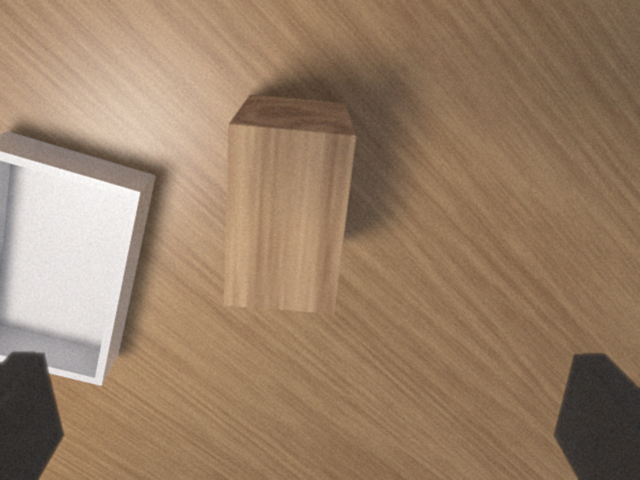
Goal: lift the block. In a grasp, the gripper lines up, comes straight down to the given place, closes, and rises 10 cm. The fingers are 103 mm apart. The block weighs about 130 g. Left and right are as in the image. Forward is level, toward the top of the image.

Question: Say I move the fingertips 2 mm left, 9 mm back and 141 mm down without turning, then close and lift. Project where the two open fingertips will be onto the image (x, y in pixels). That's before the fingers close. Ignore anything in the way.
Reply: (194, 199) and (420, 201)

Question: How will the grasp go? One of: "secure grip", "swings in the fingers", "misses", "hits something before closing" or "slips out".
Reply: secure grip
